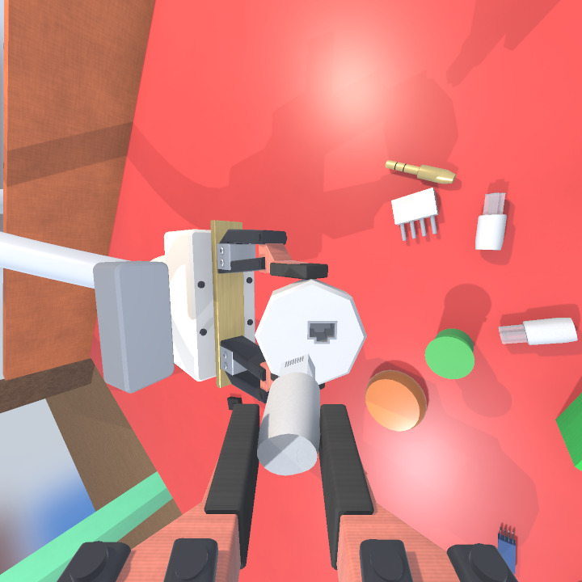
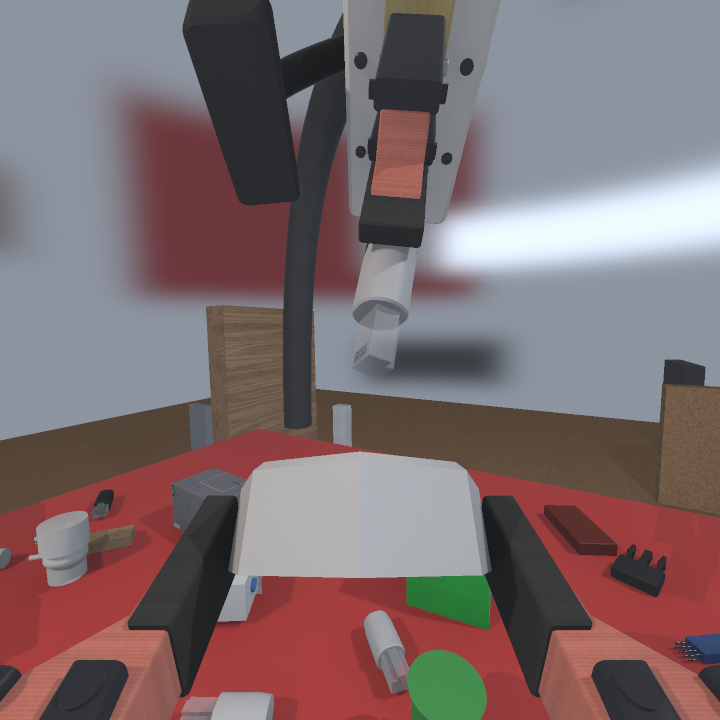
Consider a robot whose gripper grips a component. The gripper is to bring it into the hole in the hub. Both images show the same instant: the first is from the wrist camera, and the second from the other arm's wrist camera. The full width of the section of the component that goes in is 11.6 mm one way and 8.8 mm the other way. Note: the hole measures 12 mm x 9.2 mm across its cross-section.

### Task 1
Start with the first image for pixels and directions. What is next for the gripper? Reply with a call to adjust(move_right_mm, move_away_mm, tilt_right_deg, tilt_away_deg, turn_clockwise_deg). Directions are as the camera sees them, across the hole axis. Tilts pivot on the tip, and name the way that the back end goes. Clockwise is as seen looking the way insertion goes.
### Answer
adjust(13.1, -3.2, 8, -9, 25)
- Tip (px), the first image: (298, 365)
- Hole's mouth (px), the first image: (322, 330)
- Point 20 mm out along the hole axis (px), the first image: (327, 344)
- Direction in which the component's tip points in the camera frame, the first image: [0.10, -0.32, 0.94]
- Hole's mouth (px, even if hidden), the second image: (346, 484)
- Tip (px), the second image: (370, 366)
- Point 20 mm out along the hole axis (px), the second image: (347, 408)
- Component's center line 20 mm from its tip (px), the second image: (381, 301)
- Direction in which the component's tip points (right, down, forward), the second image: [-0.18, 0.90, -0.40]
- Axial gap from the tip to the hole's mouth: 26.9 mm
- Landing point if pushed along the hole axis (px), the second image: (371, 474)
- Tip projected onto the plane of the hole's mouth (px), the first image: (296, 341)
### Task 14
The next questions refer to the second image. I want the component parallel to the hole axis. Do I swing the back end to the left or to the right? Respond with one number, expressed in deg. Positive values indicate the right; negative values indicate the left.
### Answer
-10
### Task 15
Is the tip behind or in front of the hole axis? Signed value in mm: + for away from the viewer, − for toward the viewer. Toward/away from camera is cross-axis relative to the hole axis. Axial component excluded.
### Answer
-12.2
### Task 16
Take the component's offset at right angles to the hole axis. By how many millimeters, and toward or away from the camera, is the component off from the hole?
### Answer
12.2 mm toward the camera.
